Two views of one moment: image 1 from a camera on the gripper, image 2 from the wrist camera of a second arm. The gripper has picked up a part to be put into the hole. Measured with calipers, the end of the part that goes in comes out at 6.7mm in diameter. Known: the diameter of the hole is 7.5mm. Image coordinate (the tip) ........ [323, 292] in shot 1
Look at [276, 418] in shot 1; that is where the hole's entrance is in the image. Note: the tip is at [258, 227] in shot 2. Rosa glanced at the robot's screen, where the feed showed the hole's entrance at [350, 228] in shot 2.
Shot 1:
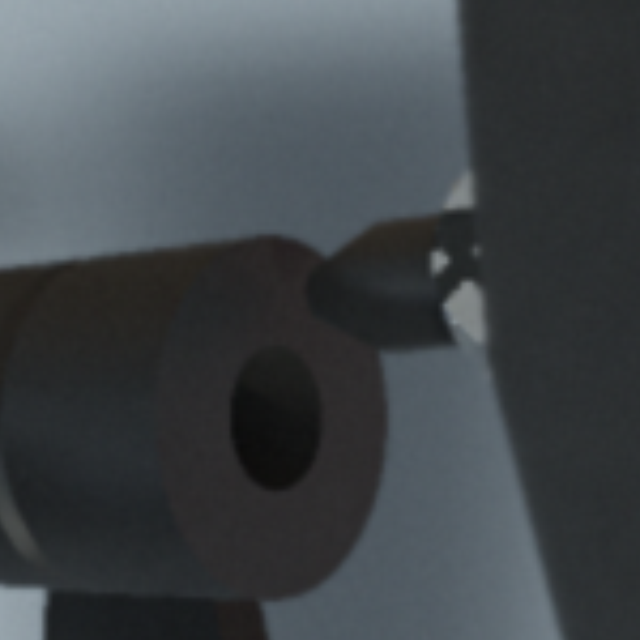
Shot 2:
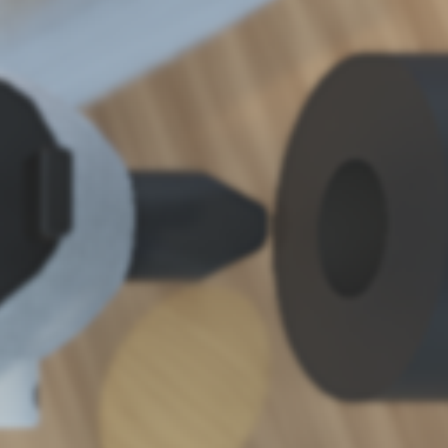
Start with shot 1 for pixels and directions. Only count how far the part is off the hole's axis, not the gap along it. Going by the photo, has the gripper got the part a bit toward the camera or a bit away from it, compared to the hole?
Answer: A bit away from the camera, 1.1 mm.
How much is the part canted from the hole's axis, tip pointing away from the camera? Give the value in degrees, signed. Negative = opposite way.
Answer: 0
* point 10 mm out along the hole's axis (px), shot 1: [460, 411]
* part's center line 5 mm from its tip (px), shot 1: [414, 284]
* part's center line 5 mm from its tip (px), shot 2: [173, 226]
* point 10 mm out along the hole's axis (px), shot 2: [170, 227]
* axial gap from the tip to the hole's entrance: 2.2 mm
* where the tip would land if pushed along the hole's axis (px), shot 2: [295, 227]
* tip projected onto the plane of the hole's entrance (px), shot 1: [285, 296]
